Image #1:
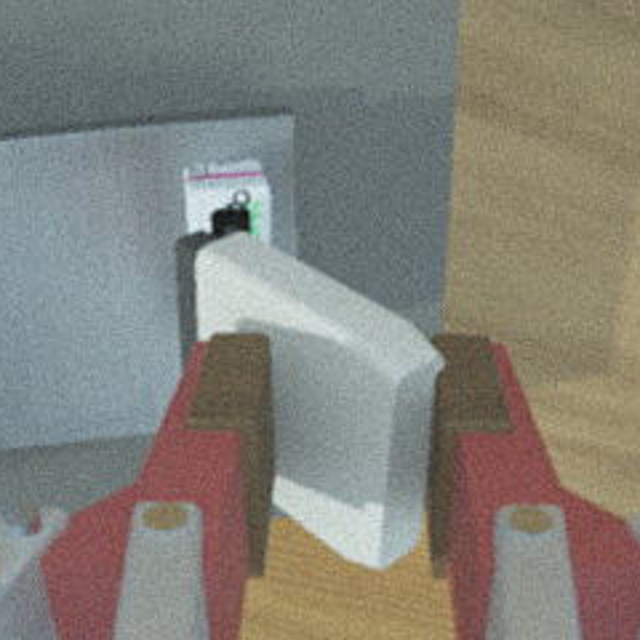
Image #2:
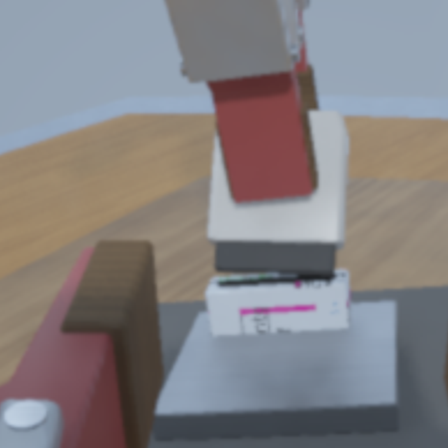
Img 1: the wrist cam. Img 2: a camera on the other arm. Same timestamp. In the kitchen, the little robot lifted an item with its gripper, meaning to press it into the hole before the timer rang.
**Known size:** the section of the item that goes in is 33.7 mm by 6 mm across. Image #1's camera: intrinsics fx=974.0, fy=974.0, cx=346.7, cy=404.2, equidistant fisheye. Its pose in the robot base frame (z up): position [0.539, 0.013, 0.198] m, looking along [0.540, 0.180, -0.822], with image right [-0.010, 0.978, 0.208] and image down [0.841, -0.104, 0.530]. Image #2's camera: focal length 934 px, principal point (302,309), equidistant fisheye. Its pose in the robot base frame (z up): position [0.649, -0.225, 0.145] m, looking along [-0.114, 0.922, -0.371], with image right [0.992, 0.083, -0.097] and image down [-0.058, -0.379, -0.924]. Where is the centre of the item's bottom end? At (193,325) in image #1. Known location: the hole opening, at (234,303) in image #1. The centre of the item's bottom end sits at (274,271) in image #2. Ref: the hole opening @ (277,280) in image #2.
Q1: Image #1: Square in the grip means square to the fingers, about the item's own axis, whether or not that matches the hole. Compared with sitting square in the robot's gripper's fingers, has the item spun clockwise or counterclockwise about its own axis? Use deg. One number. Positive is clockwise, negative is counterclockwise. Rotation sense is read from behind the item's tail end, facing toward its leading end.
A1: +4

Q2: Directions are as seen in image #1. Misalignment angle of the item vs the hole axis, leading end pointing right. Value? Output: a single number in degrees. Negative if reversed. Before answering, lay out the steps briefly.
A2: Leading end at (193,325)
30 mm back along its center line: (322,412)
If it were straight, that would be at (209,429)
The difference has a component of 115.3 px right
At about 7.24 px/mm, that's 115.3 / 7.24 = 15.9 mm
Its tail end leans asin(15.9 / 30) = 32° that way, so its leading end points left
Final answer: -32

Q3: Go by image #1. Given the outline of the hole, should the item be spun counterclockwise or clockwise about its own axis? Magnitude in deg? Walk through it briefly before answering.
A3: Across its leading end, its midline runs from (178,332) to (208,319)
Matched to the hole, that would run from (178,332) to (208,319)
So it's rolled about 0°
Final answer: 0 degrees

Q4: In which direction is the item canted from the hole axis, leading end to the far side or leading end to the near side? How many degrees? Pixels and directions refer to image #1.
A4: 10 degrees to the near side

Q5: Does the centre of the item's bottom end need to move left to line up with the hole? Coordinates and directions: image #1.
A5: no
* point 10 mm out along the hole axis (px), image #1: (241,331)
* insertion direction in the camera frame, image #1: [-0.21, -0.53, 0.82]
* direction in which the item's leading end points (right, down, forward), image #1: [-0.71, -0.46, 0.54]
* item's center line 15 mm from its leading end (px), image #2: (277,220)
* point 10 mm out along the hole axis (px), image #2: (273,247)
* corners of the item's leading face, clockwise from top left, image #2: (213,267), (333,271), (335,275), (217,272)
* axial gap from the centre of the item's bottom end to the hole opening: 5.3 mm
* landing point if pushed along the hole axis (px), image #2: (276,289)
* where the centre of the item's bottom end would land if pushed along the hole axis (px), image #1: (190,311)
